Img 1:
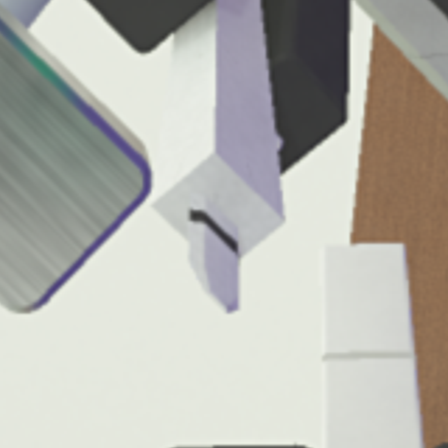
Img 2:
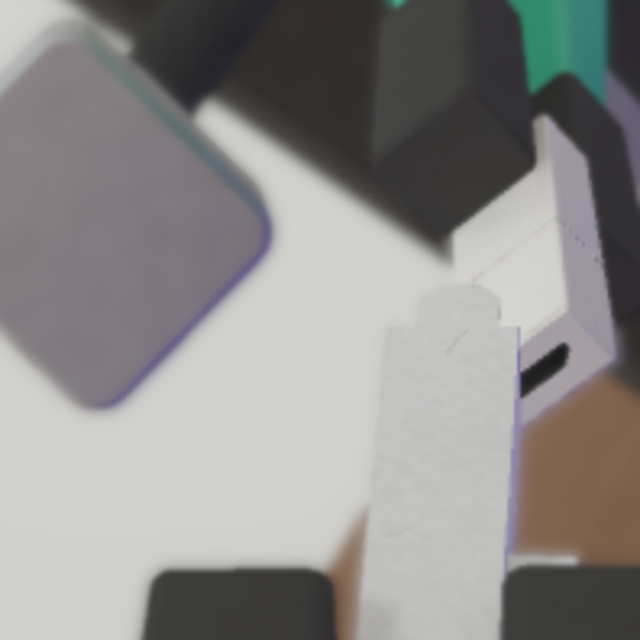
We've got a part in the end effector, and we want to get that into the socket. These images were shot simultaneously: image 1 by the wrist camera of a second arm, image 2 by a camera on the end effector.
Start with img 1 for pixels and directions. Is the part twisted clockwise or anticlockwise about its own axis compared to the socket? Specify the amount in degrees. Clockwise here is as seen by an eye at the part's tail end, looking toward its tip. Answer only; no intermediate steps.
clockwise, 39°
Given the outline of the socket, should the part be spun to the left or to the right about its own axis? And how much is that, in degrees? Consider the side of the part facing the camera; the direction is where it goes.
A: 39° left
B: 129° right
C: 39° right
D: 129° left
C
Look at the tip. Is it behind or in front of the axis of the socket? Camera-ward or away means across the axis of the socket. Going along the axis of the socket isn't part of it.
behind
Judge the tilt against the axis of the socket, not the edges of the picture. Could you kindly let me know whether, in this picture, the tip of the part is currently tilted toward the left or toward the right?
The tip is tilted toward the right.
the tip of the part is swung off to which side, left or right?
right
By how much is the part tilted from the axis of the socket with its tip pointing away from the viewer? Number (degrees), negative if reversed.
1
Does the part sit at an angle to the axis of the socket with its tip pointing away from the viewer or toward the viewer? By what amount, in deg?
away, 1°
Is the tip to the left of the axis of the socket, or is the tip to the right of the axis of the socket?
left
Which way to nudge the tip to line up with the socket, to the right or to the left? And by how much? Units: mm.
right, 10.1 mm
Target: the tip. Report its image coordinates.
(217, 301)
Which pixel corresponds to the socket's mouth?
(366, 310)
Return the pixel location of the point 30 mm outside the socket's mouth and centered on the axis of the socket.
(356, 123)
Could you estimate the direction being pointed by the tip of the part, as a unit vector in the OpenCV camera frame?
[-0.05, 0.28, -0.96]
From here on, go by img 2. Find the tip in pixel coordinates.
(460, 285)
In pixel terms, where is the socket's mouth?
(536, 375)
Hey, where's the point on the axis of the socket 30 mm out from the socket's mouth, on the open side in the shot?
(558, 630)
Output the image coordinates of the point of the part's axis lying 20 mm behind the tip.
(448, 433)
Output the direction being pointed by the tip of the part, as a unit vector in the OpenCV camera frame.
[0.16, -0.27, 0.95]
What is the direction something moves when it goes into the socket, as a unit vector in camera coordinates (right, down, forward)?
[0.12, -0.28, 0.95]
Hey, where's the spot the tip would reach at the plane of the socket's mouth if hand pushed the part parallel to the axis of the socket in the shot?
(459, 250)
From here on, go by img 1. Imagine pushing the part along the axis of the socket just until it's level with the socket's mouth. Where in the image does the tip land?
(213, 341)
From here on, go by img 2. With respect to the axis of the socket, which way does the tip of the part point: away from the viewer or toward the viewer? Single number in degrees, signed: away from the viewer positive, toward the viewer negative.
1
